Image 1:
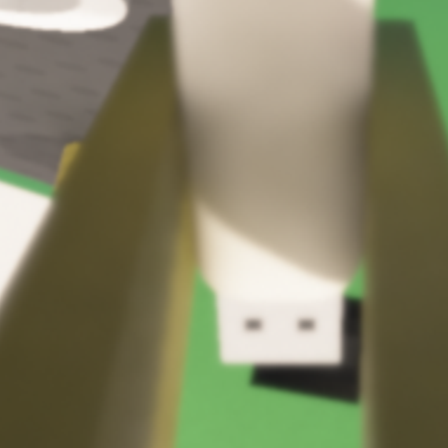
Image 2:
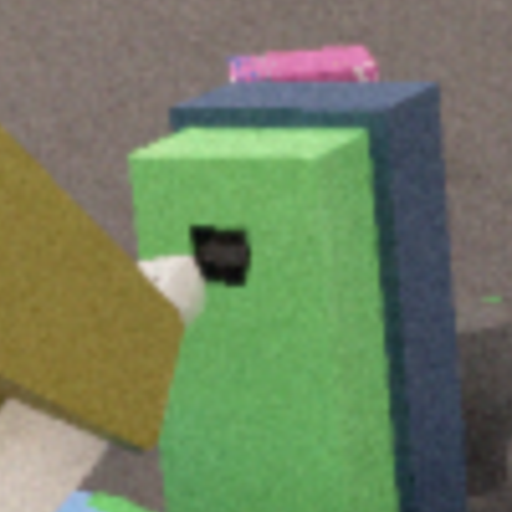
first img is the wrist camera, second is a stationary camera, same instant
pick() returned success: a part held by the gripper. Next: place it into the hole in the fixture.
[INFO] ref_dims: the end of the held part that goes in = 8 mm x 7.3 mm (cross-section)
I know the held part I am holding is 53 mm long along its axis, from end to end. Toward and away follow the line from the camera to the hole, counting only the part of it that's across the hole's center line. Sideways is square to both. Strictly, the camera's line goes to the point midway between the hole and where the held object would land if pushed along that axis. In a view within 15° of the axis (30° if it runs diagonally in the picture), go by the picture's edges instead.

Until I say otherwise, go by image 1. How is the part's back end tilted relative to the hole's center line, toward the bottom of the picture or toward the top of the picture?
up
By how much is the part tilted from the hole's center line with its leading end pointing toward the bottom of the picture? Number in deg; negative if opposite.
+18.4
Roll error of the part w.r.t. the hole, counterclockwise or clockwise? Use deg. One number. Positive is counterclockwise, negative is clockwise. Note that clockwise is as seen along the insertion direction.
+12.3
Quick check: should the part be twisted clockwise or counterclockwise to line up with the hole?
clockwise
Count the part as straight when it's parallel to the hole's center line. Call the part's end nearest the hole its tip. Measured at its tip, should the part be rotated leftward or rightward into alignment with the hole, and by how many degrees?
Rightward, 8.2°
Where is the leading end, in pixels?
(283, 315)
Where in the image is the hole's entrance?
(314, 343)
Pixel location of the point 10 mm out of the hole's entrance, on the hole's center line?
(291, 322)
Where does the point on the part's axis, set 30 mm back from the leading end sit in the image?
(277, 76)
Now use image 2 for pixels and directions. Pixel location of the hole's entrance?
(221, 256)
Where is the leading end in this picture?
(178, 281)
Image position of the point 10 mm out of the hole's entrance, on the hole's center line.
(185, 276)
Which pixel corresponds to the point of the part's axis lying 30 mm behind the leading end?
(54, 428)
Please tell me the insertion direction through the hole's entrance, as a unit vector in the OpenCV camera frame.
[0.37, -0.27, 0.89]
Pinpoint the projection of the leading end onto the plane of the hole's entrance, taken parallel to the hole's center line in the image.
(222, 256)
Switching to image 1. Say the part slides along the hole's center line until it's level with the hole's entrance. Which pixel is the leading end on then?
(311, 342)
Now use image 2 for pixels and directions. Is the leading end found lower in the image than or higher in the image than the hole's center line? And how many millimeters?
lower, 0.1 mm
